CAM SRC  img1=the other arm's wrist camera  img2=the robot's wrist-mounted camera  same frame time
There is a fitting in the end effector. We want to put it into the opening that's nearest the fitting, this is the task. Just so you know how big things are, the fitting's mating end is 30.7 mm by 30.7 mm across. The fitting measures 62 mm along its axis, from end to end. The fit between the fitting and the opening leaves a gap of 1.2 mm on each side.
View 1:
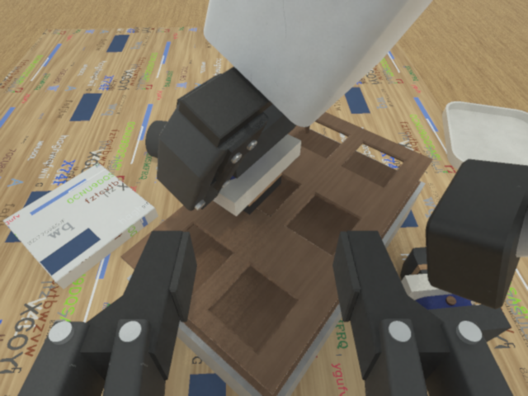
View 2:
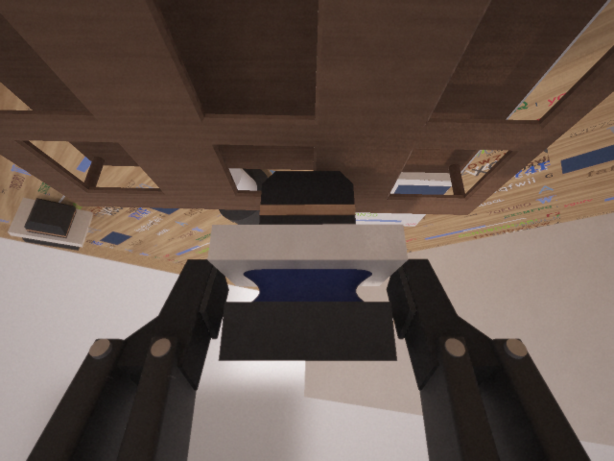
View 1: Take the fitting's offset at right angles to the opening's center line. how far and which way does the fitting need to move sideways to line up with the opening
12.1 mm right

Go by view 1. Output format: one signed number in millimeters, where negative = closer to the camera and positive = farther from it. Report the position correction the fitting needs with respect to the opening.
8.8

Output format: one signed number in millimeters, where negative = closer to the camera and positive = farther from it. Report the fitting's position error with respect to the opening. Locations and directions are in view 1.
-8.8
